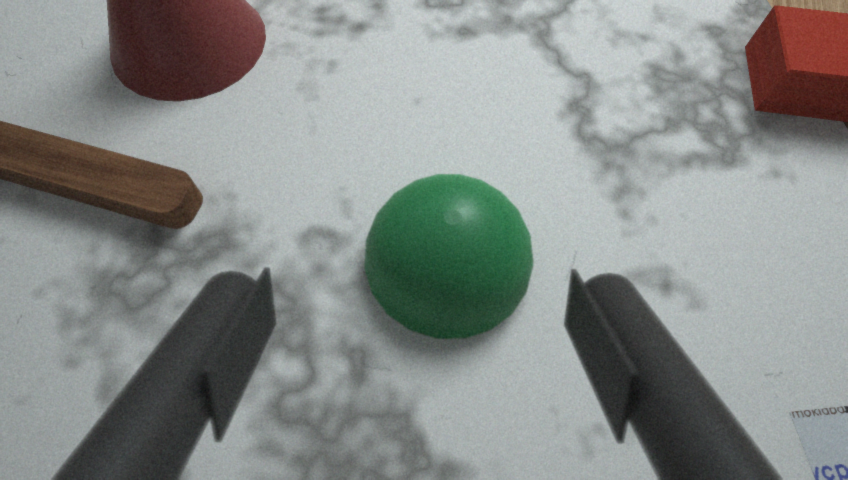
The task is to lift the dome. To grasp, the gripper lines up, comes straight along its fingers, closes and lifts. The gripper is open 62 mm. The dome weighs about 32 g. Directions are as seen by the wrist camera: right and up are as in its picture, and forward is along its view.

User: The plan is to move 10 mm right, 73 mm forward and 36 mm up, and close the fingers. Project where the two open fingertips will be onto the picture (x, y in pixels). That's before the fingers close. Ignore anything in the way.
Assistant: (362, 170) and (539, 172)

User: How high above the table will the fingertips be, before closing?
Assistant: 16 mm

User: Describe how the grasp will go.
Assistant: It slips out of the fingers as they lift.

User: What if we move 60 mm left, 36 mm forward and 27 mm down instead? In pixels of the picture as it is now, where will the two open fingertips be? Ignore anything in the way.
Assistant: (94, 378) and (317, 379)

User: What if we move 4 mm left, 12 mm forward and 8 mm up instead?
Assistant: (271, 254) and (536, 255)
